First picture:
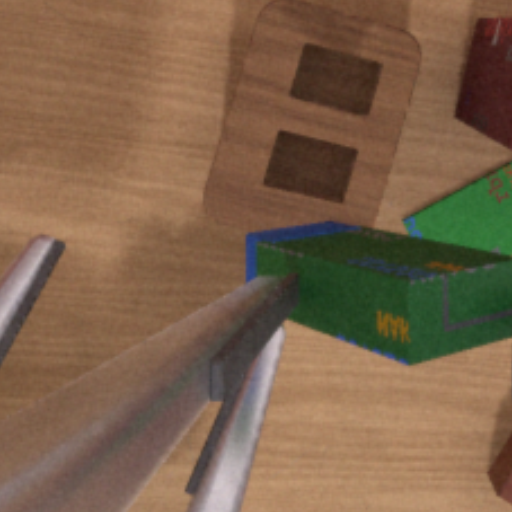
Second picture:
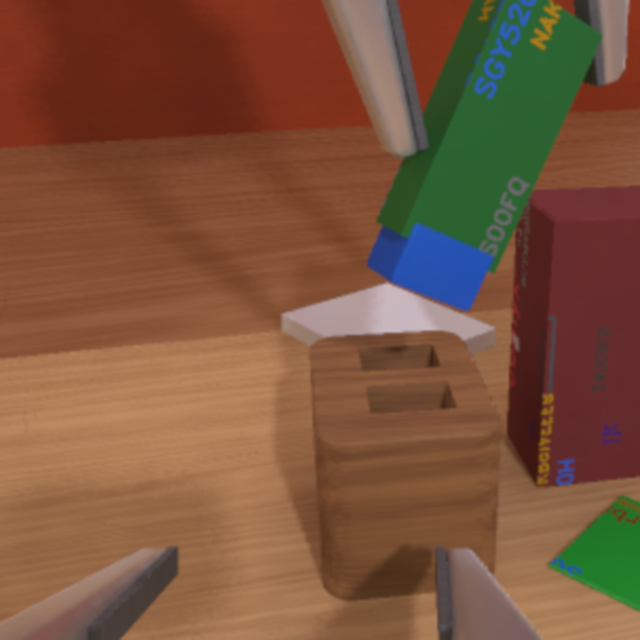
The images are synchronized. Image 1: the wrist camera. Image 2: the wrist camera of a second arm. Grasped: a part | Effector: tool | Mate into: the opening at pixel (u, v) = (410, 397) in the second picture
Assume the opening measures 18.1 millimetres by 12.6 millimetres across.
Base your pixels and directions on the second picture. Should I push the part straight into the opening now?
Not yet. Tilt the part's rear end 24° left and 15° toward the camera, pivoting on its leading end. Roll it 16° clockwise, as seen from its rear end. Shift the part 1.2 mm left and 13.6 mm away from the camera. Then slide it straight in.
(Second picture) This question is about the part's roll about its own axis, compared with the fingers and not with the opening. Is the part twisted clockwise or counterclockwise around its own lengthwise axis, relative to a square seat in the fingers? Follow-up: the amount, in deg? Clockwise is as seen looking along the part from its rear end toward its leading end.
2° counterclockwise
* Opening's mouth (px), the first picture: (311, 167)
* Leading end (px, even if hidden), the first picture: (288, 259)
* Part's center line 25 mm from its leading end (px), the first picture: (358, 278)
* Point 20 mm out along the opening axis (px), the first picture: (312, 181)
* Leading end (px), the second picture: (416, 288)
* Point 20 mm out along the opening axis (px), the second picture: (410, 310)
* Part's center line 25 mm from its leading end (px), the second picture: (472, 164)
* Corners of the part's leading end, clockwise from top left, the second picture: (366, 266), (439, 294), (467, 311), (391, 282)
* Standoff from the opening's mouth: 29.8 mm
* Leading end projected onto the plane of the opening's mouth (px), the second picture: (416, 429)
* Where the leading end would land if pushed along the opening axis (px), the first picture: (290, 226)
